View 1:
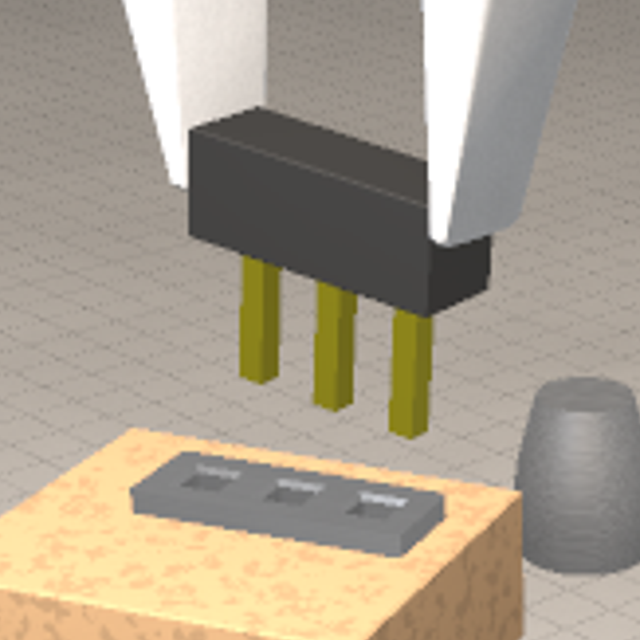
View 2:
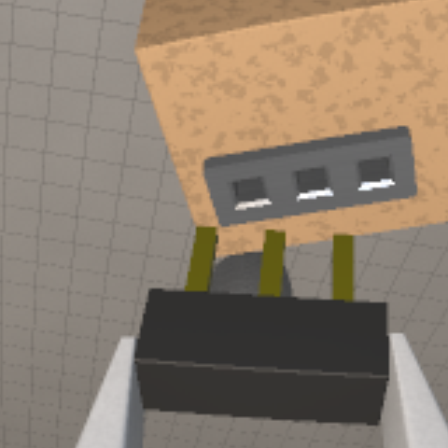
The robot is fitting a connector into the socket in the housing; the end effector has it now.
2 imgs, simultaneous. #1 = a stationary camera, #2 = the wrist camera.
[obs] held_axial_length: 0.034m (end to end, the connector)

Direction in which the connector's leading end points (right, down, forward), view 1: [-0.13, 0.87, 0.47]
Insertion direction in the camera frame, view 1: [-0.05, 0.90, 0.44]
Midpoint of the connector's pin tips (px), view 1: (332, 404)
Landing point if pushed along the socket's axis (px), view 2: (273, 186)
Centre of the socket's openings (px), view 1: (288, 491)
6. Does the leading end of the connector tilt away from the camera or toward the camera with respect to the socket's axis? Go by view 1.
Away
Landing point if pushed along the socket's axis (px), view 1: (337, 501)
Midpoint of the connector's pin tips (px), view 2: (275, 237)
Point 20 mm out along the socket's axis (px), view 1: (281, 349)
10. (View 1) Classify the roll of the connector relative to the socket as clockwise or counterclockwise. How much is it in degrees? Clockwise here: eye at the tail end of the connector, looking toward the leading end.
Clockwise, 12 degrees
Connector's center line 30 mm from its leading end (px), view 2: (262, 374)
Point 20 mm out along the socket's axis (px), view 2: (318, 258)
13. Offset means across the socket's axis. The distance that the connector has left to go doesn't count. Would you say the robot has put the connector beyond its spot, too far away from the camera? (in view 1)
No
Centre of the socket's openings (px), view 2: (312, 183)
